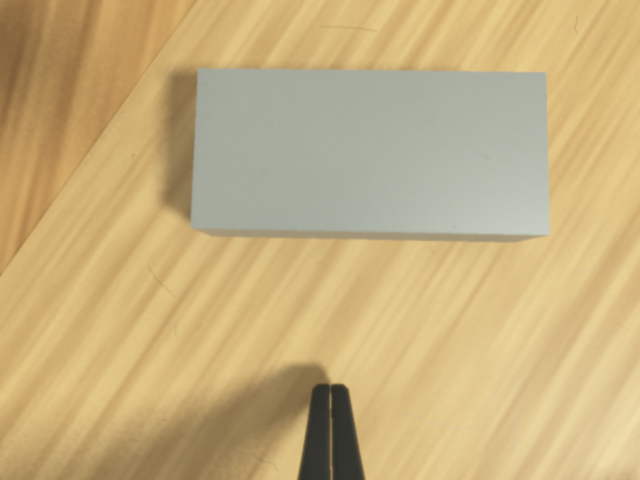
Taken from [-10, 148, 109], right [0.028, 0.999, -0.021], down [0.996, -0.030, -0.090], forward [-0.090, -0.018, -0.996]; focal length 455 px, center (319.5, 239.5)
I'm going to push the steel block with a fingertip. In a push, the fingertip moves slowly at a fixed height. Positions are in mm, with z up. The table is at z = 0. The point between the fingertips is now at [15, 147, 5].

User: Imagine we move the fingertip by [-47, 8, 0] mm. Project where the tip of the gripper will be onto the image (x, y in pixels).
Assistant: [360, 184]

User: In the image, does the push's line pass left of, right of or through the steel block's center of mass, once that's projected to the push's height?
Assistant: Through it

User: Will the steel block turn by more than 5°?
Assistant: No

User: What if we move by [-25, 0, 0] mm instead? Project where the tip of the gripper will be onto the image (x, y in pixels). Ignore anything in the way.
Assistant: [327, 276]

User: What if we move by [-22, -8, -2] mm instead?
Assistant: [291, 291]

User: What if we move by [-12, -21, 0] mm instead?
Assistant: [236, 340]
